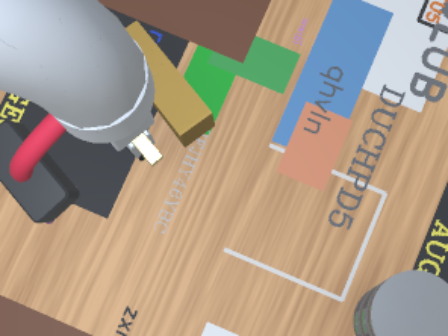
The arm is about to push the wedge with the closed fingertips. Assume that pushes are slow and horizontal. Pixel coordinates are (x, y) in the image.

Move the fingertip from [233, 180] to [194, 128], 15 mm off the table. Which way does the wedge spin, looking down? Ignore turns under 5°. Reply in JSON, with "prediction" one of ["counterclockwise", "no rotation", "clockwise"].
{"prediction": "no rotation"}
